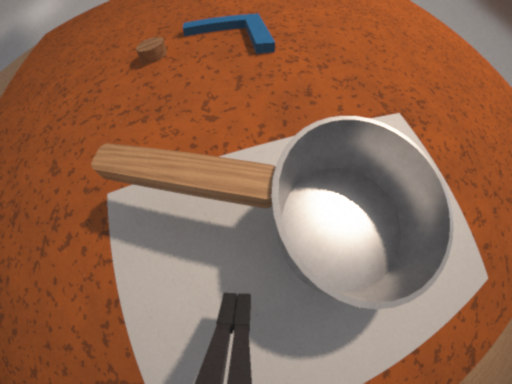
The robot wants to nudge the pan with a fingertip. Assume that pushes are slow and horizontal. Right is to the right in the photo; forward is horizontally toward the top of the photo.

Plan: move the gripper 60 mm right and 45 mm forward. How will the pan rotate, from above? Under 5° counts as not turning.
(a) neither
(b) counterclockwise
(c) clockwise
a

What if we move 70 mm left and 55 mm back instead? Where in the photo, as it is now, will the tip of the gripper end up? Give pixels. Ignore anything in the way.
(127, 368)

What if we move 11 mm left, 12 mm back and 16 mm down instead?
(221, 314)

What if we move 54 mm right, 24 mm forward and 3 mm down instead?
(325, 257)
